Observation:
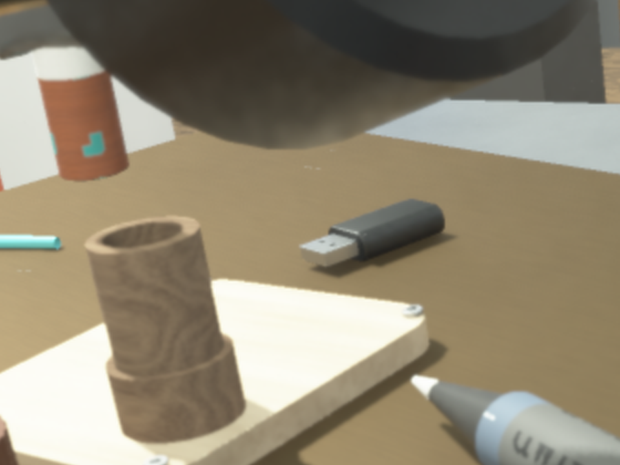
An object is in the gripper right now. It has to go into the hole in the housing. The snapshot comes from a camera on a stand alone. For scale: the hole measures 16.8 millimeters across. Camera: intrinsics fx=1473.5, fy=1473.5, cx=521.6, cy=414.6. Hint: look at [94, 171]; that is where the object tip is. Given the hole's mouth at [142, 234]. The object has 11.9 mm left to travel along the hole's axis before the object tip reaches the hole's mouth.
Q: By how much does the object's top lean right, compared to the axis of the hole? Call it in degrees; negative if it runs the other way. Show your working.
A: Leading end at [94, 171]
20 mm back along its center line: [74, 75]
If it were straight, that would be at [71, 75]
The difference has a component of 2.2 px right
At about 5.11 px/mm, that's 2.2 / 5.11 = 0.4 mm
Its top leans asin(0.4 / 20) = 1° that way, so its leading end points left
=> 1

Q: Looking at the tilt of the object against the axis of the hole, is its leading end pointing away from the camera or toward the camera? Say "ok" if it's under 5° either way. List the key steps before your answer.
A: If it were straight, the object would be seen about 77° from end-on
It's seen about 75° from end-on
Its top leans 77 - 75 = 2° toward the camera, so its leading end points away from the camera
=> ok

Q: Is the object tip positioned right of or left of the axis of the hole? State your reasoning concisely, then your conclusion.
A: Leading end at [94, 171], hole at [142, 234]
Gap along the axis ≈ 11.9 mm
Pushed straight in, it lands at [107, 226]
Its miss has a component of 31.9 px left
Scale that way ≈ 4.94 px/mm
Offset = 31.9 / 4.94 = 6.5 mm
=> left

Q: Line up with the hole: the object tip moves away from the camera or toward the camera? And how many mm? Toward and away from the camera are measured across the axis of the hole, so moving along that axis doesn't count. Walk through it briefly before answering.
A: Leading end at [94, 171], hole at [142, 234]
Gap along the axis ≈ 11.9 mm
Pushed straight in, it lands at [107, 226]
Its miss has a component of 14.6 px away from the camera
Scale that way ≈ 1.3 px/mm
Offset = 14.6 / 1.3 = 11.2 mm
=> toward, 11.2 mm

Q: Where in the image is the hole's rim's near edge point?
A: [145, 245]

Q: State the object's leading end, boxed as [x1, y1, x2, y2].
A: [59, 161, 129, 182]

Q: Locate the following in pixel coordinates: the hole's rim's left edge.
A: [101, 242]

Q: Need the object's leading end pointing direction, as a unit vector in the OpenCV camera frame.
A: [0.08, 0.89, 0.45]

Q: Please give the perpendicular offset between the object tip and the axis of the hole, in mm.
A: 13.0 mm
